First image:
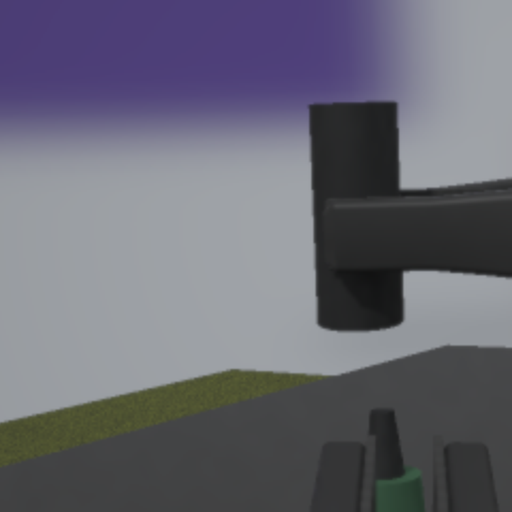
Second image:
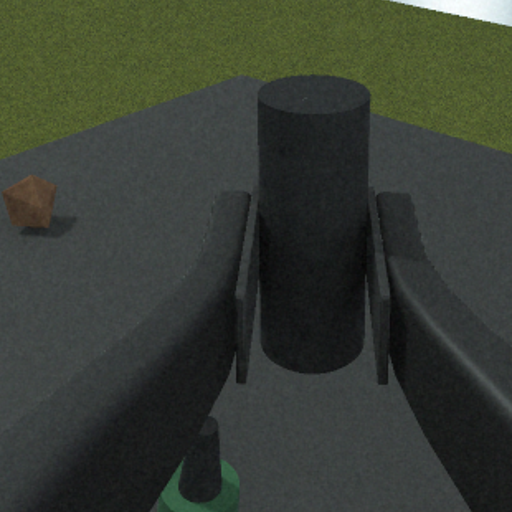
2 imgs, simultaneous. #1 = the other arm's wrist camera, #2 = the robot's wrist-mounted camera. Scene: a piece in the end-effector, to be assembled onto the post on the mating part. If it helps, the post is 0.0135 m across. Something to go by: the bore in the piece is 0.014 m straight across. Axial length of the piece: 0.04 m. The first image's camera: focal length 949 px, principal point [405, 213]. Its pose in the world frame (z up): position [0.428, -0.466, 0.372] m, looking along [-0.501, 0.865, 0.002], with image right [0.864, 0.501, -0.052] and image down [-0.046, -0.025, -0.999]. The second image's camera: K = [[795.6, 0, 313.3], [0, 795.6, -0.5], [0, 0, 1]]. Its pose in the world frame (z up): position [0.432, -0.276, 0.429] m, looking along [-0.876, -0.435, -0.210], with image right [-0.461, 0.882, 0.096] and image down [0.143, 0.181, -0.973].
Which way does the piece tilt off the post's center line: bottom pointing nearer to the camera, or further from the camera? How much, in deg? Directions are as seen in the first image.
Further, 5.3°
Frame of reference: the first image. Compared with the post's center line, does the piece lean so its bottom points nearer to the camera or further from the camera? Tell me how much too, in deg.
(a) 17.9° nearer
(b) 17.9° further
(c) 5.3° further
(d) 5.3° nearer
c
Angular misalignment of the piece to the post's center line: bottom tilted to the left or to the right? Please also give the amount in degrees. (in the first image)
Left, 1.0°
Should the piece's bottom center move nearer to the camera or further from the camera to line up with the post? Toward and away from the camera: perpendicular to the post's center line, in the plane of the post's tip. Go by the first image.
Nearer
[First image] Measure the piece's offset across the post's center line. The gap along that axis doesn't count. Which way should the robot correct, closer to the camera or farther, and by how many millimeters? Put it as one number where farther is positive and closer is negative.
-15.4 mm
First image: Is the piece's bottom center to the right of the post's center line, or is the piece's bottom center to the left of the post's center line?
Left
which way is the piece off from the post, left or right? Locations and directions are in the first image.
left
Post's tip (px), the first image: [381, 410]
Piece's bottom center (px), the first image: [360, 322]
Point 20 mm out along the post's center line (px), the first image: [375, 291]
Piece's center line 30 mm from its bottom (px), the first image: [355, 159]
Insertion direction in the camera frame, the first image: [0.05, 1.00, 0.00]
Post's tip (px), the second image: [204, 425]
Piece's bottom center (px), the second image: [312, 339]
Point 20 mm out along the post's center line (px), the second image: [214, 307]
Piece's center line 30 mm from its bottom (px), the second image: [313, 158]
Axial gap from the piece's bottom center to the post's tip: 13.1 mm
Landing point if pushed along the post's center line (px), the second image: [304, 413]
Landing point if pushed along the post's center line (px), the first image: [364, 394]
